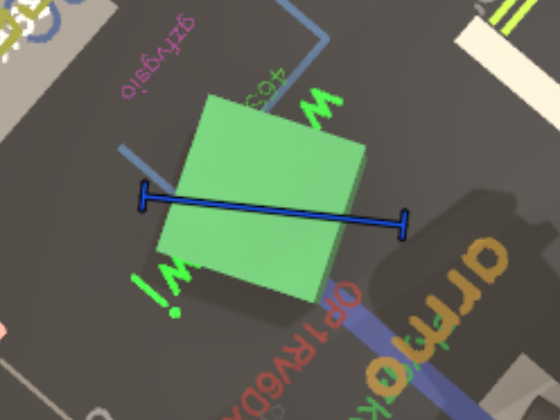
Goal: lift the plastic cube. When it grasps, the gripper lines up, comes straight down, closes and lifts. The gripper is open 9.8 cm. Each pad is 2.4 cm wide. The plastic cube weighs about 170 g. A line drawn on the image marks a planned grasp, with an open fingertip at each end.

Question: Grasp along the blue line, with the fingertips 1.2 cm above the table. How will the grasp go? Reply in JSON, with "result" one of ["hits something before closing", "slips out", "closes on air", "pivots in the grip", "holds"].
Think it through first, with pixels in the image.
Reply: Open fingertips: [143, 196] and [403, 225]
Way in: clear.
The fingers overlap it by 4.5 cm from their tips.
Width at the pads: 6.2 cm
Once gripped, the pads press on it about 10° from head-on.
Weight: about 170 g
Center of mass: [266, 204], 0.1 cm horizontally from the middle of where it's gripped
The pads can hold that.
Answer: {"result": "holds"}
